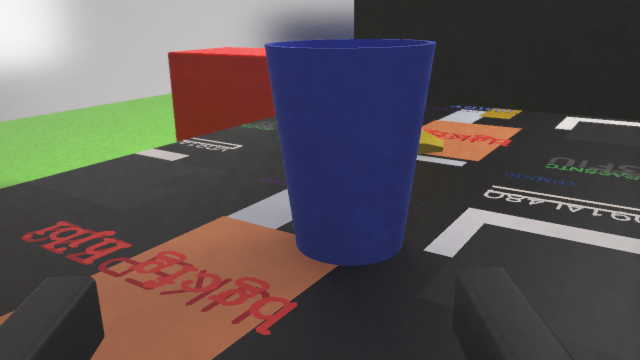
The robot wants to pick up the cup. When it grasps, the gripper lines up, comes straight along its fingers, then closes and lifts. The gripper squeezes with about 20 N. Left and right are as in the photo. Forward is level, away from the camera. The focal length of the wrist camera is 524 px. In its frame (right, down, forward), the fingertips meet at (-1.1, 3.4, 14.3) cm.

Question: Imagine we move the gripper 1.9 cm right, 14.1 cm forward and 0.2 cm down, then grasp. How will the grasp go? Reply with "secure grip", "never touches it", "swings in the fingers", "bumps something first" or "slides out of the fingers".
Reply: secure grip

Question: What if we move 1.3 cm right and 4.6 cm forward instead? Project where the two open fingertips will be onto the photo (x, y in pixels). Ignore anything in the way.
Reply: (190, 237) and (459, 231)
